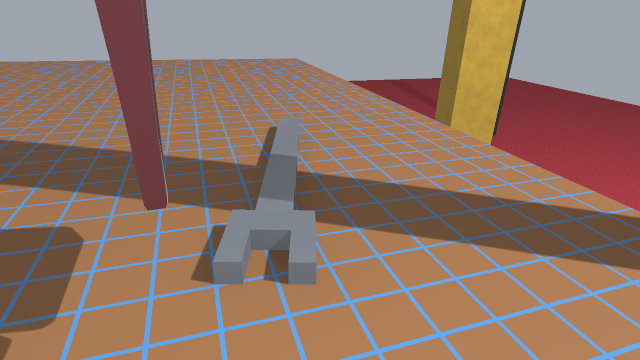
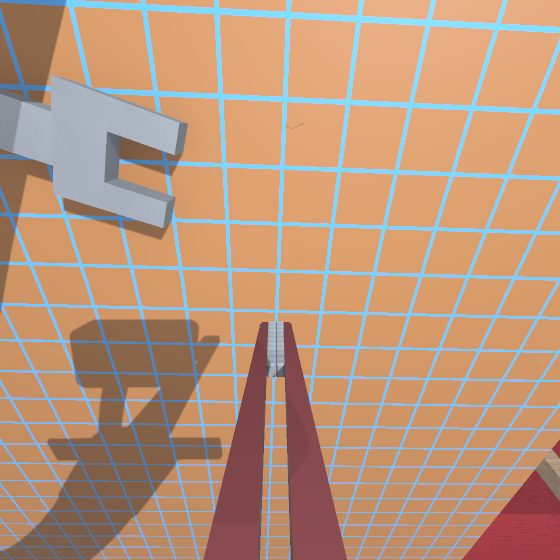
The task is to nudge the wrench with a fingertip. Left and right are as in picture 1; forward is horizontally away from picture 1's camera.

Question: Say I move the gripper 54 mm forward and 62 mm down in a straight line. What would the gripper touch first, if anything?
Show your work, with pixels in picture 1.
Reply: Path of the gripper's tip: (157, 201) to (228, 272)
Height above the table: 66 mm to 5 mm
After 73 mm, a finger hits the wrench at (227, 262).
Answer: The wrench
